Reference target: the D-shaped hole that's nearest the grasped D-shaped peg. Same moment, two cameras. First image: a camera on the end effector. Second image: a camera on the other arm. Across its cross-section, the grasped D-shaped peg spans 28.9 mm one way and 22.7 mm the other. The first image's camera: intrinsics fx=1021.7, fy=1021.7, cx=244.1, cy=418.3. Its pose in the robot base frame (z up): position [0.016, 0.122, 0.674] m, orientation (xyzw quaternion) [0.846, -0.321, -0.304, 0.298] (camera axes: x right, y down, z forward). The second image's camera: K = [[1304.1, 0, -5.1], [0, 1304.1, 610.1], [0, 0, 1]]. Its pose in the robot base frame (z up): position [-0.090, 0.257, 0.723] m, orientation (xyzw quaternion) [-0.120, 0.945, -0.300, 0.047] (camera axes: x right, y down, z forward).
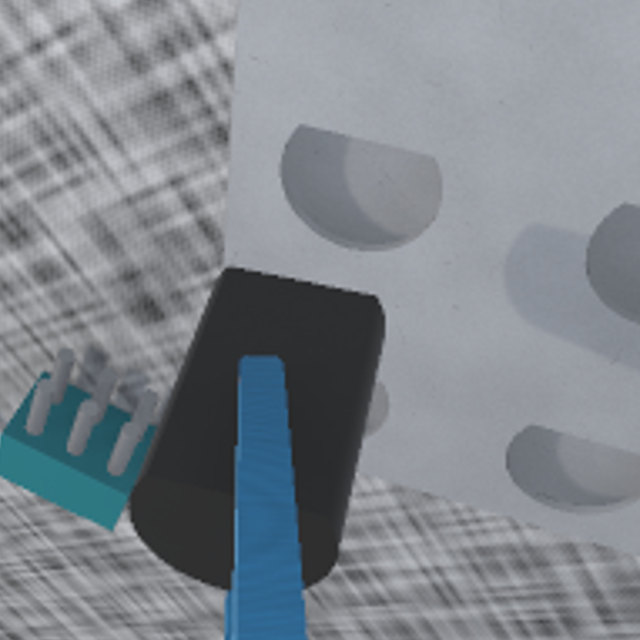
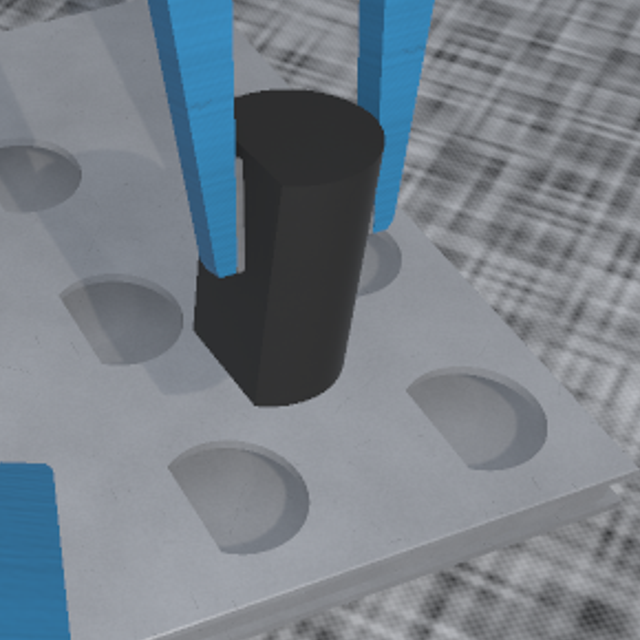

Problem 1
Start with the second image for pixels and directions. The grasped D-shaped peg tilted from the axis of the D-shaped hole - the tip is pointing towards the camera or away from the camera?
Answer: Towards
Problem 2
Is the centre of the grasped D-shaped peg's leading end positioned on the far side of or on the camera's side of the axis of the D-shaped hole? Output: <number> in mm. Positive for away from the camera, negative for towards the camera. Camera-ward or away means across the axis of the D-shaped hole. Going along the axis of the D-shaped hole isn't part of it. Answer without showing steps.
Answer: -0.2
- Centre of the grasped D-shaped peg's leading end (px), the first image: (296,319)
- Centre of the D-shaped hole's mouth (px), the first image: (359,183)
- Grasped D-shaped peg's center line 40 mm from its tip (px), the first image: (237,512)
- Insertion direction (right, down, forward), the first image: [0.32, -0.70, 0.64]
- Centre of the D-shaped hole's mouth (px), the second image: (234,495)
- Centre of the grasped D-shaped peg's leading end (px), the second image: (263,354)
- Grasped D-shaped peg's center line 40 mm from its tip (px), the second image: (288,155)
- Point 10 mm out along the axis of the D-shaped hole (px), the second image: (240,463)
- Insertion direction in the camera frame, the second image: [0.02, 0.58, 0.82]
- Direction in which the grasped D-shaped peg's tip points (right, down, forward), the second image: [0.06, 0.64, 0.76]
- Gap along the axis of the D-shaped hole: 39.8 mm
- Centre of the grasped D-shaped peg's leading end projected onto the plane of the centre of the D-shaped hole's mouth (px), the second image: (234,496)
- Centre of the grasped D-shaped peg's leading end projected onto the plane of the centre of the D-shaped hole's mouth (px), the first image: (358,183)
